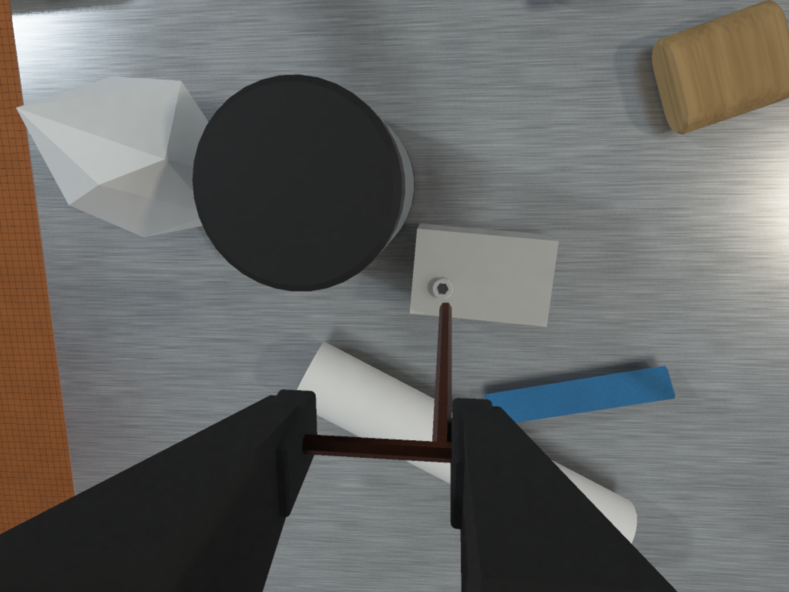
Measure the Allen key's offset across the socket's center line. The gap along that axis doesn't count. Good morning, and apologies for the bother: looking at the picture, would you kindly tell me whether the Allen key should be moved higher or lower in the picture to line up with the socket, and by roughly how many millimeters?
Higher, by 1.0 mm

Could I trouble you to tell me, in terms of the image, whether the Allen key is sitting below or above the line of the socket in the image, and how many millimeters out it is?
Below, 1.0 mm

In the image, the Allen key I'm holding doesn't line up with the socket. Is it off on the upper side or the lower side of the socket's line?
lower

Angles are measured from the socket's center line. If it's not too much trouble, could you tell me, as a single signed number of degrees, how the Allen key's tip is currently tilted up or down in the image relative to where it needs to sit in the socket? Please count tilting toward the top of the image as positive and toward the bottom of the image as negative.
+8.9°

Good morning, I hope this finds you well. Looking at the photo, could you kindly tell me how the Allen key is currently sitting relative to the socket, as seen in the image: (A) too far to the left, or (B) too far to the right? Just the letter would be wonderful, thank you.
B

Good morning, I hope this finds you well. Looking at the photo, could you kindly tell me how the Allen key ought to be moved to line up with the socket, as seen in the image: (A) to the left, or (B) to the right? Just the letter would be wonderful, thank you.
A

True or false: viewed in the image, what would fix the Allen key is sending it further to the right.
False
